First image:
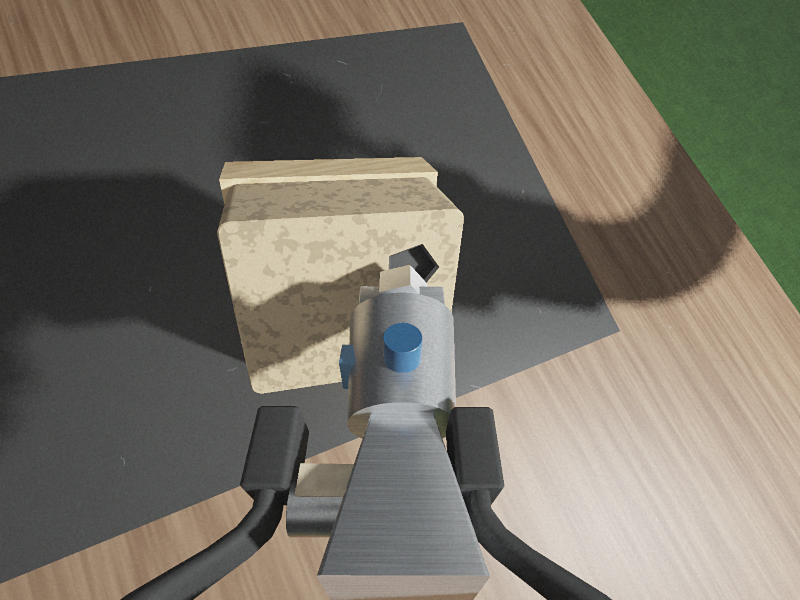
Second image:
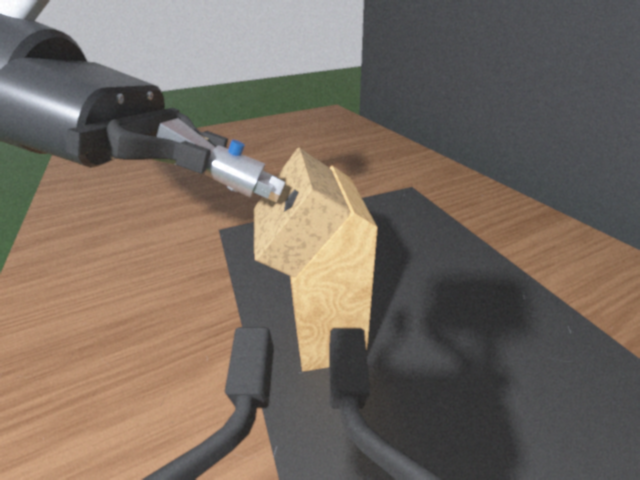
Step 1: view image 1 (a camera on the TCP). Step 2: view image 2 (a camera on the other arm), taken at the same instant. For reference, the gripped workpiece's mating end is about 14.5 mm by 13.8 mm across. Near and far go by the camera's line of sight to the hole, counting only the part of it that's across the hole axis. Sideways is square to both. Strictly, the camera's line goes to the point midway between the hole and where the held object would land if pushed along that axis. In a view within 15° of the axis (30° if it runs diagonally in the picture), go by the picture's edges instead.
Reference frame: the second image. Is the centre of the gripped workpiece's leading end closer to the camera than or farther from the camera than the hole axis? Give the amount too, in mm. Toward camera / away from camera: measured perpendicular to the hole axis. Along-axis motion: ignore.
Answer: 5 mm farther
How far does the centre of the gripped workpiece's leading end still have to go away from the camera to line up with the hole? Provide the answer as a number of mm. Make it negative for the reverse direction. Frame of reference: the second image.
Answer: -5
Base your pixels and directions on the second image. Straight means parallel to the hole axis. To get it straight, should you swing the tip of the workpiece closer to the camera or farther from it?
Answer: farther
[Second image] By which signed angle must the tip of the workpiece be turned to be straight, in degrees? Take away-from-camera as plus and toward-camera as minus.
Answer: +17°
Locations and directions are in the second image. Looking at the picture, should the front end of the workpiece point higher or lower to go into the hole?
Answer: lower
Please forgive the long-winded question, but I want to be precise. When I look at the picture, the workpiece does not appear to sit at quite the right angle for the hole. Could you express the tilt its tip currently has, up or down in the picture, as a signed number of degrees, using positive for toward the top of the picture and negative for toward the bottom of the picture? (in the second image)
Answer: +6°
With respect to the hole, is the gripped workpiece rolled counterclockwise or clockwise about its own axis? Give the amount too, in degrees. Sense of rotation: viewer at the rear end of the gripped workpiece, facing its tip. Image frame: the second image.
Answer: 3° counterclockwise
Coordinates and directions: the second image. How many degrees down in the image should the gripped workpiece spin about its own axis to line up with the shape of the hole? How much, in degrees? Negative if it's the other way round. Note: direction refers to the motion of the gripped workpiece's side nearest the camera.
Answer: +3
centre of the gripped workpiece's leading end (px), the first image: x=401, y=282
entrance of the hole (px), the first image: x=411, y=269
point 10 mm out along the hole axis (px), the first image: x=421, y=286
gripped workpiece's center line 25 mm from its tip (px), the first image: x=401, y=350
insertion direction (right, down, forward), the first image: [-0.25, -0.54, 0.80]
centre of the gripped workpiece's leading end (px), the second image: x=281, y=191
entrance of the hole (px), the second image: x=290, y=200
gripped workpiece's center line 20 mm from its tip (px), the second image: x=251, y=177
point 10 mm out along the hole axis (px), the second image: x=277, y=192
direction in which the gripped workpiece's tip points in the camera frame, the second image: [0.90, 0.39, 0.18]
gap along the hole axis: 7 mm
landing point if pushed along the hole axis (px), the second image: x=290, y=196
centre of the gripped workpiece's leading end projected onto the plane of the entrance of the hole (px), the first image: x=395, y=271
